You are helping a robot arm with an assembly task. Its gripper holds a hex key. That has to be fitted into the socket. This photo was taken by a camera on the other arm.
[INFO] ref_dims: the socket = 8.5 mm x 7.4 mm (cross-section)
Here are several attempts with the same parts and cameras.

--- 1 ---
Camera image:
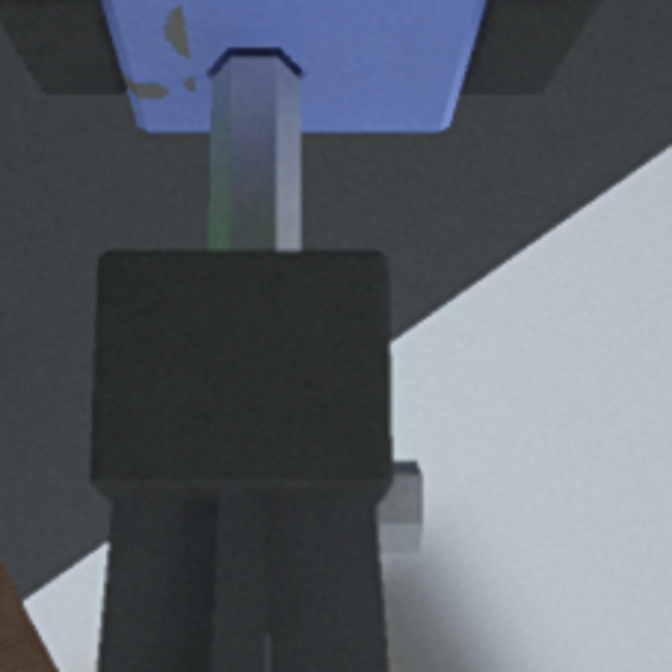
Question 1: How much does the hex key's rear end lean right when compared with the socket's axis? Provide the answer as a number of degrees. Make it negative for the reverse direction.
0

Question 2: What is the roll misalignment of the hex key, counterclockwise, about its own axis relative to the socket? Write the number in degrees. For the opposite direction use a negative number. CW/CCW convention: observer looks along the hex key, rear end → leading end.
0

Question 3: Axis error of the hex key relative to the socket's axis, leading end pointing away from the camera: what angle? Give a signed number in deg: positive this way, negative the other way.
0

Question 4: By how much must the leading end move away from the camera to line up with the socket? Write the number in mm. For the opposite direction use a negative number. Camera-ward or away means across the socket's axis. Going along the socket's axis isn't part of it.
0.0
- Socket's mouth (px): (255, 74)
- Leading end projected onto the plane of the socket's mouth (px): (255, 74)
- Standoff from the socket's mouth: 0.2 mm

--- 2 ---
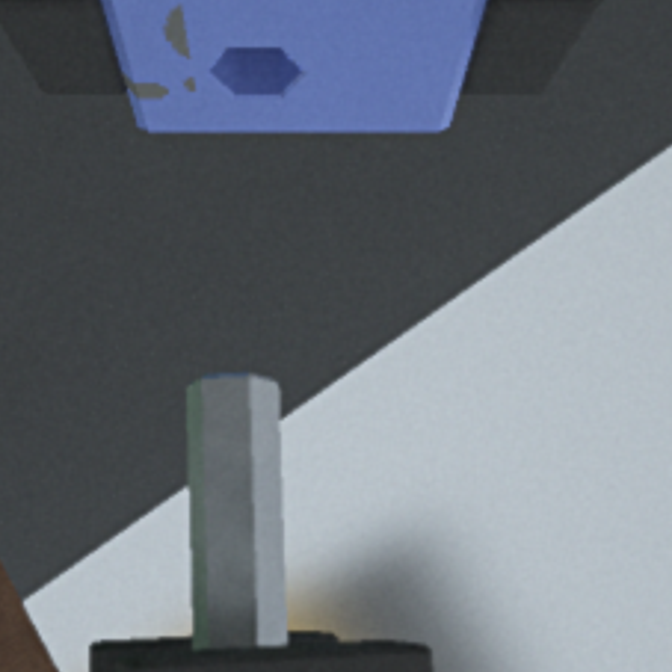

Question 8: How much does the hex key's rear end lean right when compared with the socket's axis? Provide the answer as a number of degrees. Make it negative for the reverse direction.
2

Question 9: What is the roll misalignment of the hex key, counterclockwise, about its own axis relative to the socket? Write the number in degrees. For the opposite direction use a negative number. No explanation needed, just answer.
5

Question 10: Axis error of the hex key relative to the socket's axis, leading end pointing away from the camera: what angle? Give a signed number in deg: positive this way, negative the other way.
-4

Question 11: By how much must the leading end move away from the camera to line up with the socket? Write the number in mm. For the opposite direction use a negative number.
-0.1
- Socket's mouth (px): (255, 74)
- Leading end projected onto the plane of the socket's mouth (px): (235, 74)
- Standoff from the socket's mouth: 28.6 mm

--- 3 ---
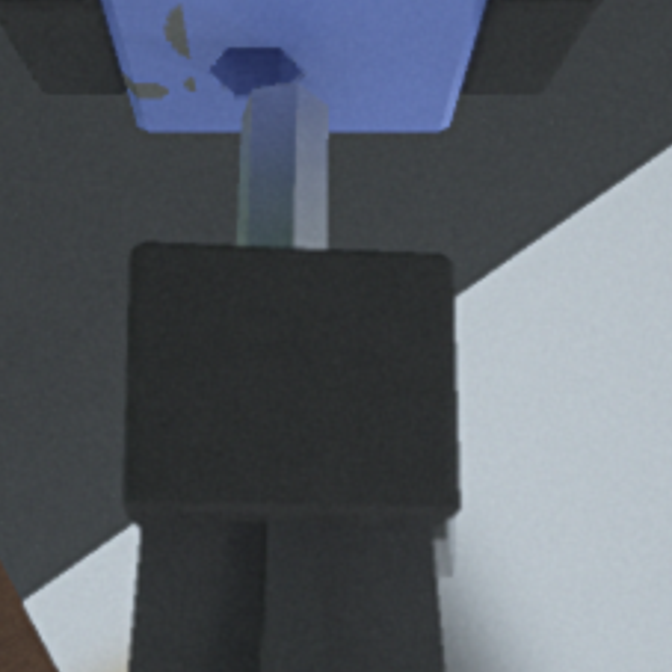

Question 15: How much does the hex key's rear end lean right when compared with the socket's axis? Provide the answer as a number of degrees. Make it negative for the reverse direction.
-1

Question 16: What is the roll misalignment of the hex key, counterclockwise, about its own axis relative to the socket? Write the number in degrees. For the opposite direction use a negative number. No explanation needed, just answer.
14

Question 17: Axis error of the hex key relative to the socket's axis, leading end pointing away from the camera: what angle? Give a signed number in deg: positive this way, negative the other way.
7
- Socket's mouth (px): (255, 74)
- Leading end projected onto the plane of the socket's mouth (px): (284, 74)
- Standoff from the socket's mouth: 3.2 mm

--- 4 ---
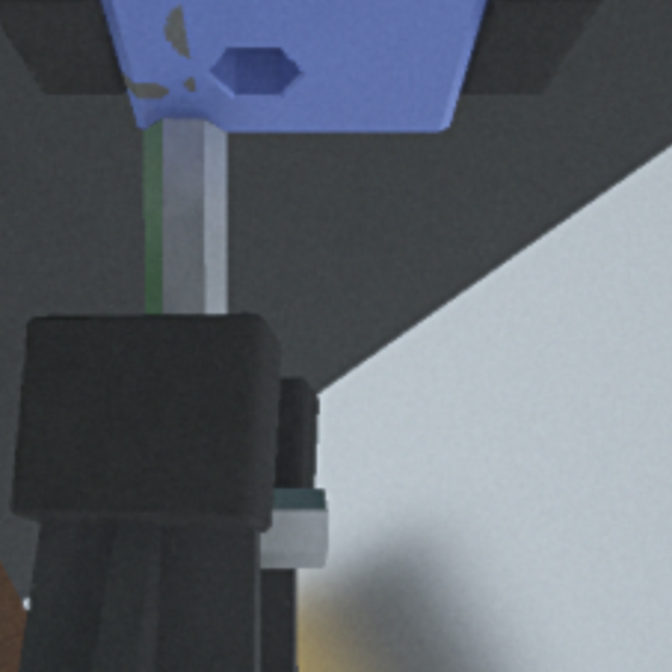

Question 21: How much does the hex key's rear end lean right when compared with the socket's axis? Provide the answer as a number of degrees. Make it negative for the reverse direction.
1

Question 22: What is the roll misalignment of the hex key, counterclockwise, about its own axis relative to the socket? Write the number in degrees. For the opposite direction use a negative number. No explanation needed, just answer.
-4

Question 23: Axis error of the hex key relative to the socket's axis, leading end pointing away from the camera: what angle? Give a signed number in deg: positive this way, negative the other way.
-11

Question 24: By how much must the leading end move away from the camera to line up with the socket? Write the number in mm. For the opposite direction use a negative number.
-8.1
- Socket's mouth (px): (255, 74)
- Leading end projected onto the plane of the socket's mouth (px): (185, 119)
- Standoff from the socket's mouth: 0.8 mm
